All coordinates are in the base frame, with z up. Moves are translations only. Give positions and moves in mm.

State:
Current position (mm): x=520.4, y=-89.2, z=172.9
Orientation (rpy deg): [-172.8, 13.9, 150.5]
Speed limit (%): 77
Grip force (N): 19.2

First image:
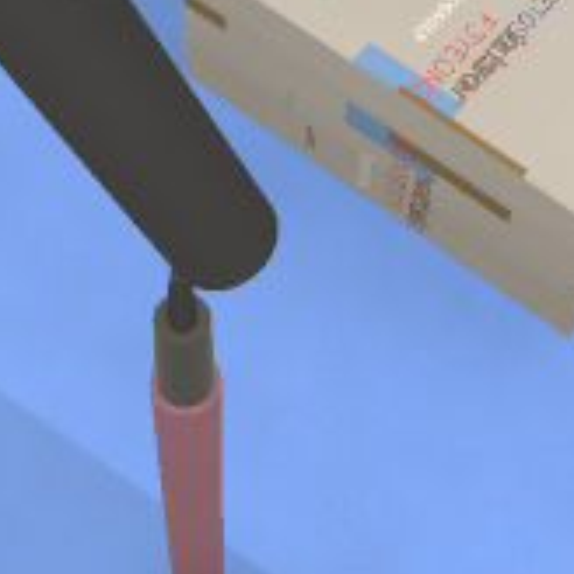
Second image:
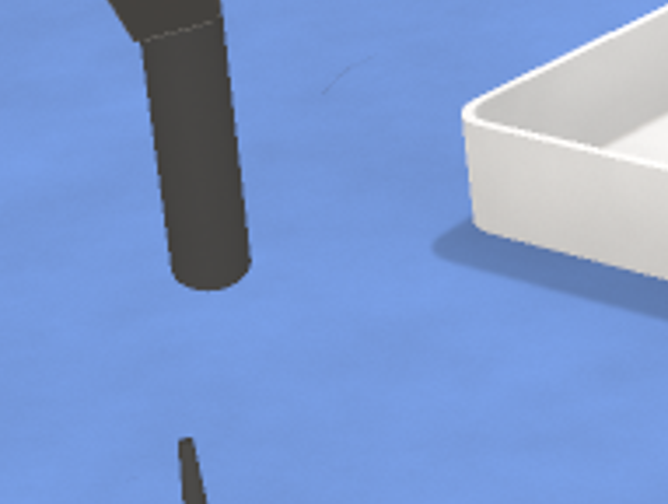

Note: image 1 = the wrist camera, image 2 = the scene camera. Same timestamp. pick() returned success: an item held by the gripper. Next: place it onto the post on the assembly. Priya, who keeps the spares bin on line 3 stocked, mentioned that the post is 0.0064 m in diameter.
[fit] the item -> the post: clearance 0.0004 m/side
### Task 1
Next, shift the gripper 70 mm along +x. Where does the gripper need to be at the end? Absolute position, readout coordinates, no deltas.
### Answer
x=590.4, y=-89.2, z=172.9
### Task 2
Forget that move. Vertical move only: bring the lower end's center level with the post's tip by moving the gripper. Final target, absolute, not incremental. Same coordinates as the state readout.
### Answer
x=520.4, y=-89.2, z=153.1
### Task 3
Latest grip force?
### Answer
19.2 N
